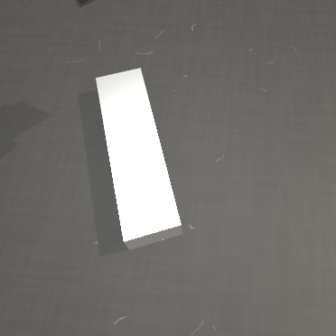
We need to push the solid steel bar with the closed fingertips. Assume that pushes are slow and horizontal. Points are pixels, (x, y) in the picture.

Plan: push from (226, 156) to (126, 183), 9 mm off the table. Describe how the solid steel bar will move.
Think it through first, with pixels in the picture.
In the picture, it goes mostly left.
The center of mass is at (135, 149).
The push's line passes below the center of mass.
Pushing left, below the center of mass, turns it clockwise.
Answer: It slides, and turns clockwise by about 30° (seen from above).
